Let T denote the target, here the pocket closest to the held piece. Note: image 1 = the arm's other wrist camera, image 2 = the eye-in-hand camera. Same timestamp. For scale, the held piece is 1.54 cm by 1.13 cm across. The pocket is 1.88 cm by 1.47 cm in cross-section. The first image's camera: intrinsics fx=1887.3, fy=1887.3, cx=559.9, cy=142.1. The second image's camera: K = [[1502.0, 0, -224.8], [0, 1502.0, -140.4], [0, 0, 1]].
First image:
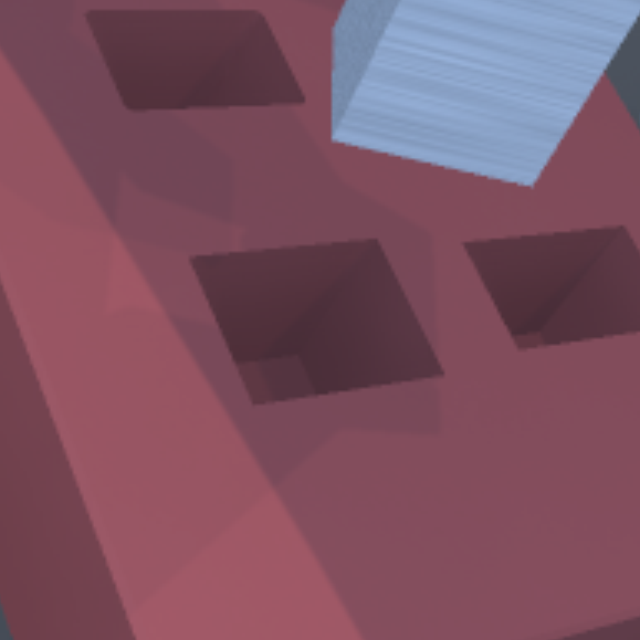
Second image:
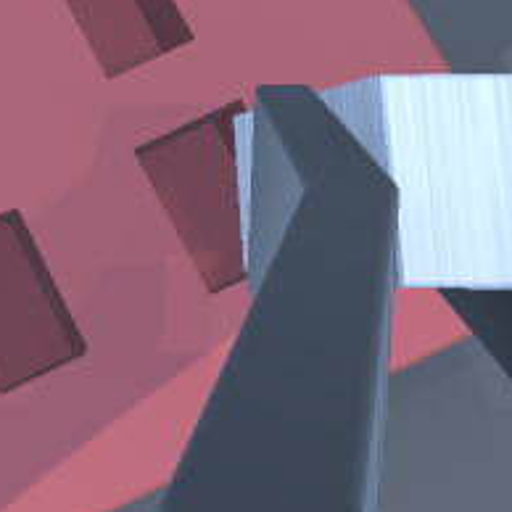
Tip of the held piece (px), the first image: [430, 109]
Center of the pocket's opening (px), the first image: [318, 317]
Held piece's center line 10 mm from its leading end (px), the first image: [479, 17]
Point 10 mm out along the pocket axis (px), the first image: [367, 244]
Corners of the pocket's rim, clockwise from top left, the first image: [188, 256], [376, 238], [445, 375], [253, 405]
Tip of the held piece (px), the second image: [293, 192]
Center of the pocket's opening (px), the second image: [226, 195]
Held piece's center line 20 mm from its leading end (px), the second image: [357, 187]
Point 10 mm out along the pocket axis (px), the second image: [243, 185]
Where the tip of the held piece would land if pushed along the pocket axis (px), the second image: [239, 217]
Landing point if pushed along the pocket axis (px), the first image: [289, 322]

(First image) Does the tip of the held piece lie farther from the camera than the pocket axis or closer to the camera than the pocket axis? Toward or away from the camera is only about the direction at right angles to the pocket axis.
Closer

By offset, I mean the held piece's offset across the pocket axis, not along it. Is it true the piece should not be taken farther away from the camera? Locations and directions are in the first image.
No

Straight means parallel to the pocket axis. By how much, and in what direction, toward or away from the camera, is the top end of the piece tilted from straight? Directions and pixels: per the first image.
4.0° toward the camera

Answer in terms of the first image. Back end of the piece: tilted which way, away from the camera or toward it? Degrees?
Toward the camera, 4.0°

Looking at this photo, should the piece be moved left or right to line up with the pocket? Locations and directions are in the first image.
It should be moved right.

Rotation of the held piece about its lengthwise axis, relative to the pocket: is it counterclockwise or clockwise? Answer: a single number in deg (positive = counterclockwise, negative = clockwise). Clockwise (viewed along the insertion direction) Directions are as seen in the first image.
-24.6

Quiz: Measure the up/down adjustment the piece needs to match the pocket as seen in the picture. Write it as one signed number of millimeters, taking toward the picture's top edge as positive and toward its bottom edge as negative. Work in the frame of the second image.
+2.6 mm

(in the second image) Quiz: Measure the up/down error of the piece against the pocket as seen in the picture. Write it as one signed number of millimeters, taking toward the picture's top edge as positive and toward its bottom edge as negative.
-2.6 mm
